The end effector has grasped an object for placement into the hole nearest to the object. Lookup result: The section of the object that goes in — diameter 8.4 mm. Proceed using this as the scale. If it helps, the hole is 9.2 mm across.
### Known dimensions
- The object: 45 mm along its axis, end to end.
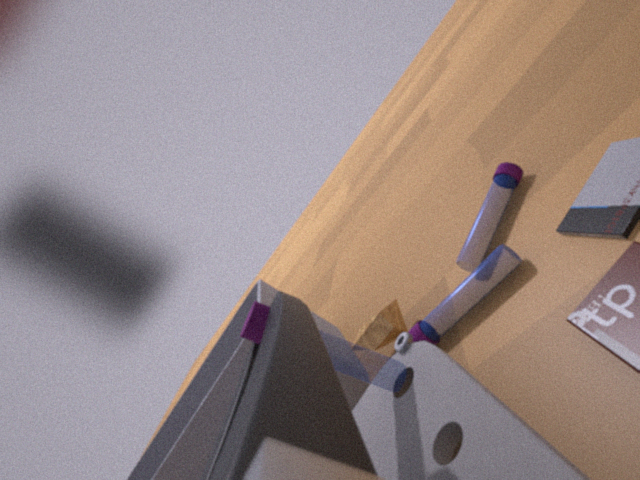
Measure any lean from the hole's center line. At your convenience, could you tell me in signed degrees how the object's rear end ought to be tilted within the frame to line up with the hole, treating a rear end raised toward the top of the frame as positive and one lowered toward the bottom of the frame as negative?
+10°

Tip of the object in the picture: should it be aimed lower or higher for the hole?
lower

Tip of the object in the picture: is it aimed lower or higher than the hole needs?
higher

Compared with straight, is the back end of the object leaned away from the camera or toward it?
Away from the camera

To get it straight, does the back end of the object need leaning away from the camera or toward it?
Toward the camera

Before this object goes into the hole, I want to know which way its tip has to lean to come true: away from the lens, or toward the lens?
Away from the lens

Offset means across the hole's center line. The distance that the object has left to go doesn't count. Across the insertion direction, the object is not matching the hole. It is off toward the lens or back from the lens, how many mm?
Back from the lens, 1.5 mm.
